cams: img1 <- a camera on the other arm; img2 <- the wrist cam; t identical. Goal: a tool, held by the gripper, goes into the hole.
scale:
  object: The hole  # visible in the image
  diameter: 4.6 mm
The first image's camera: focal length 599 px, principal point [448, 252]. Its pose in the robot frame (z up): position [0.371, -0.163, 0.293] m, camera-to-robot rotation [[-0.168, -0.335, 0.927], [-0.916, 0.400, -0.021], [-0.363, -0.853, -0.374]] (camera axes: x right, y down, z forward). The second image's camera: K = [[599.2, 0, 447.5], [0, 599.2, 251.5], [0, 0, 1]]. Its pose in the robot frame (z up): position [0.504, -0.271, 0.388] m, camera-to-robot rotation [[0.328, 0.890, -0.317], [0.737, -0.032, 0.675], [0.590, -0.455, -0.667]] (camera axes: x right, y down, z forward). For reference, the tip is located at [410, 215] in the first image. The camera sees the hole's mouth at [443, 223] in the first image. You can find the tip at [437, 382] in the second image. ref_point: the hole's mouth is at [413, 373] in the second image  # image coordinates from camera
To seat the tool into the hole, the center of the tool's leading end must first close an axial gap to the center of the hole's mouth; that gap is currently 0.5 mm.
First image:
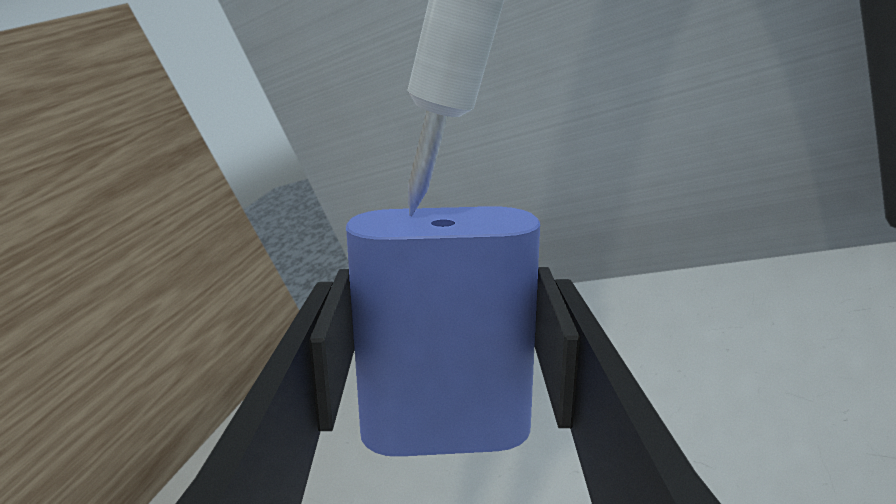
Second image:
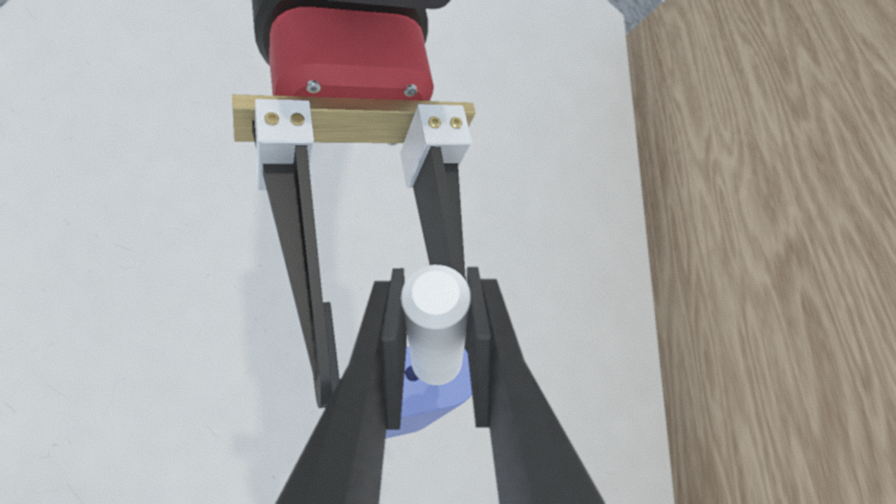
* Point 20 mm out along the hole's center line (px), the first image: [441, 115]
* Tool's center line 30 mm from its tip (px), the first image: [450, 60]
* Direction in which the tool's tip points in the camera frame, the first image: [-0.26, 0.89, 0.38]
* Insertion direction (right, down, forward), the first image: [0.01, 0.94, 0.34]
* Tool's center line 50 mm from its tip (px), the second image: [436, 323]
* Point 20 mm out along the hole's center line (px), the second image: [431, 354]
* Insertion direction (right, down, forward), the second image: [-0.28, 0.41, 0.87]
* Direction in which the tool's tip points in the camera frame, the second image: [-0.01, 0.43, 0.90]
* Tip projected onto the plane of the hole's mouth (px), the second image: [436, 382]
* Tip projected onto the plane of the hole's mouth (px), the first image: [410, 218]

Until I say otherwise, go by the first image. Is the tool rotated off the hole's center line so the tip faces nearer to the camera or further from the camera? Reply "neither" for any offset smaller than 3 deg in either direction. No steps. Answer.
Further

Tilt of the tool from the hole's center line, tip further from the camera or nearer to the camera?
Further

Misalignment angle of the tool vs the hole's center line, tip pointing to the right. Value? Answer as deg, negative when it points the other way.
-15

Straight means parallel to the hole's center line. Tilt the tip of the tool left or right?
Right

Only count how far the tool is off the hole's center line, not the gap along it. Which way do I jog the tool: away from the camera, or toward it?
toward

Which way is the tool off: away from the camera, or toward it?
away

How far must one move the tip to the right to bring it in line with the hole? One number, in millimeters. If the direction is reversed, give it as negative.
6

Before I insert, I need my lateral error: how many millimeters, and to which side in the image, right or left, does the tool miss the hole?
6 mm, left

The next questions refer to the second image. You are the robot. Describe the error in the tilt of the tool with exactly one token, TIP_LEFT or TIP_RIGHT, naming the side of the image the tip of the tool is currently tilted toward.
TIP_RIGHT

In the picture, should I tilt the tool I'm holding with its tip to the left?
Yes

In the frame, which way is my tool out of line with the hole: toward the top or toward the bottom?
bottom
